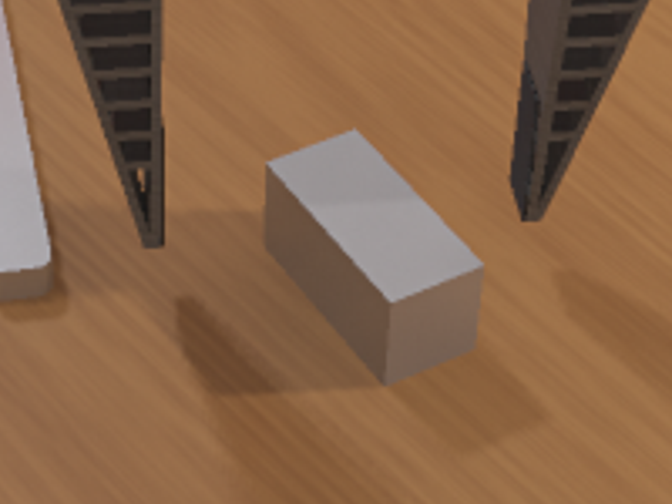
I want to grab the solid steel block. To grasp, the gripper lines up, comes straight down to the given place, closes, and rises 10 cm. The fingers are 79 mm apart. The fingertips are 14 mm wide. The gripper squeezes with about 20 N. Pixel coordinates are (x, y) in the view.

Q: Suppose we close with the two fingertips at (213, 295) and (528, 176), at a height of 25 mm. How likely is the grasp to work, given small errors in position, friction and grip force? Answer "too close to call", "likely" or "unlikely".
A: too close to call
